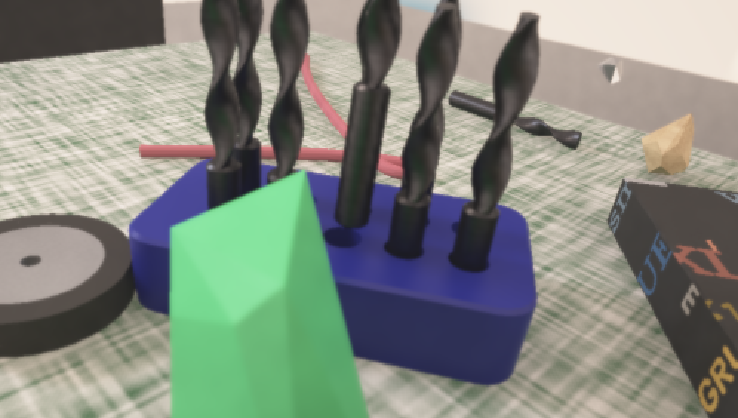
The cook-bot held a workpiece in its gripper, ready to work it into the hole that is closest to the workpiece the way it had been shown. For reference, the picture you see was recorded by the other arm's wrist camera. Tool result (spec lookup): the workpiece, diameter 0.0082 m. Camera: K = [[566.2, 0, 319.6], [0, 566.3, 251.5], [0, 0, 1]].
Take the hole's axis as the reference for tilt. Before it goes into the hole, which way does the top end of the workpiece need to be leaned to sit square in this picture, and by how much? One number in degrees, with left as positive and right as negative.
2°
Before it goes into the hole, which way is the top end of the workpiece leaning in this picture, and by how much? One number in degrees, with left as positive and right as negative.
-2°
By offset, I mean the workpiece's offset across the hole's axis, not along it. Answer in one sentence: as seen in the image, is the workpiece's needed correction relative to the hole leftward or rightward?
Its needed correction is leftward.
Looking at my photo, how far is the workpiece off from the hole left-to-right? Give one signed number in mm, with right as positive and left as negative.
+2 mm
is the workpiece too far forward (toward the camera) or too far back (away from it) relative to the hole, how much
too far forward, 1 mm
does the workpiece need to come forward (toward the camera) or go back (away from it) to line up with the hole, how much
back, 1 mm
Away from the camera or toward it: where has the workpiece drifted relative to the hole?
Toward it
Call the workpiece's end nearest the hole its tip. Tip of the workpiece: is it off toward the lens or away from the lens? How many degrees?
Toward the lens, 4°
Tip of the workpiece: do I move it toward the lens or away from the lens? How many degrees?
Away from the lens, 4°
